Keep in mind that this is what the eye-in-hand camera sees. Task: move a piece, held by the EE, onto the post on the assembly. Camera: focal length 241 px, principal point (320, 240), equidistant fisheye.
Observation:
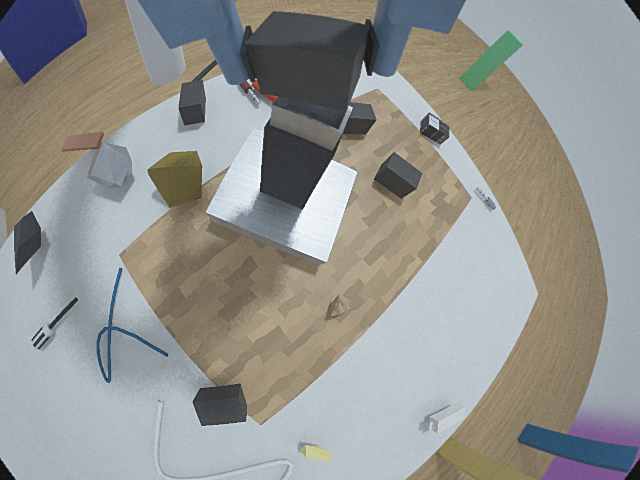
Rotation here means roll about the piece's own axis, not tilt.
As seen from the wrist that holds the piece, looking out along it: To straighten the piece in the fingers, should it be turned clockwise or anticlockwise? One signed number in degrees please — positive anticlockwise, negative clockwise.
22
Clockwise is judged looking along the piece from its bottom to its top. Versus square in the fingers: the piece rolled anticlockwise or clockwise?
anticlockwise
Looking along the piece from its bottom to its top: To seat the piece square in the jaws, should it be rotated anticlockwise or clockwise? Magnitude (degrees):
clockwise, 22 degrees
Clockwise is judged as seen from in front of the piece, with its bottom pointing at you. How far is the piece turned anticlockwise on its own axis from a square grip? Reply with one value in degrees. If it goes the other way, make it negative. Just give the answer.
22
